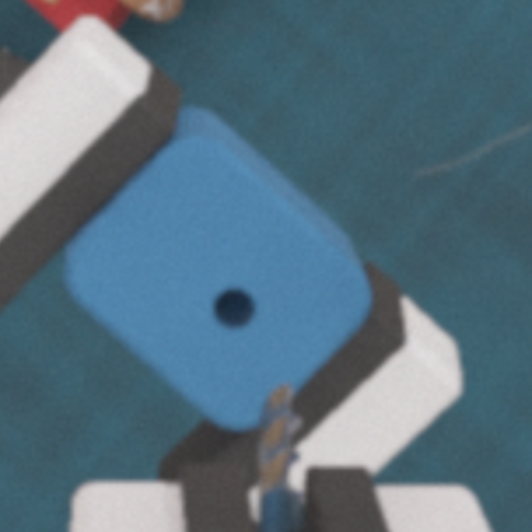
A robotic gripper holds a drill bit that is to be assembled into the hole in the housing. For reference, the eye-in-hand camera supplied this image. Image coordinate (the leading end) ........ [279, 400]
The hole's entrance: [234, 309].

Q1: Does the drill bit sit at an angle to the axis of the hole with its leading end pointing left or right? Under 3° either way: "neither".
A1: right
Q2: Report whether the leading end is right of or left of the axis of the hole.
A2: right
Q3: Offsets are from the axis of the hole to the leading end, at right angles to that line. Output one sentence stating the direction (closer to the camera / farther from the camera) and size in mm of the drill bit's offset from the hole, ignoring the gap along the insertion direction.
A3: The drill bit is 7.0 mm farther from the camera.
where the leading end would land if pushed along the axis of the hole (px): [271, 369]
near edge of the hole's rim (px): [229, 289]
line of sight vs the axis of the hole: 16°
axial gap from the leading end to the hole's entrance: 10.1 mm
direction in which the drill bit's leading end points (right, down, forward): [0.08, -0.19, 0.98]
